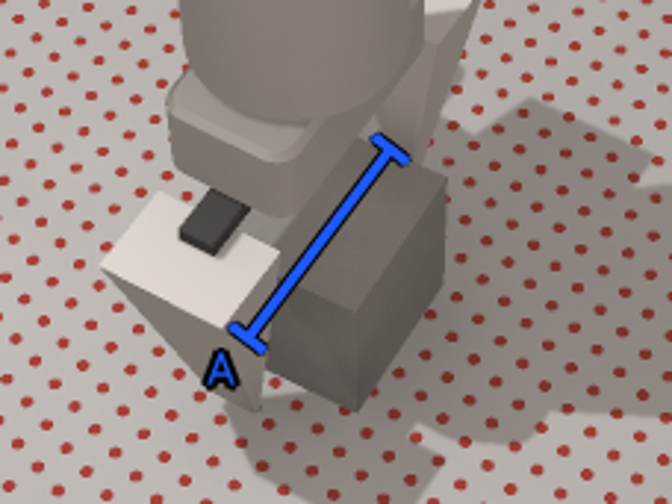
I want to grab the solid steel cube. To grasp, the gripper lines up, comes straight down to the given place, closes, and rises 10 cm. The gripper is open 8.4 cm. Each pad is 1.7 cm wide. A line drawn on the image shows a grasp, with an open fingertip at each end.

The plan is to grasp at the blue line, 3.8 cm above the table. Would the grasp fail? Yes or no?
No
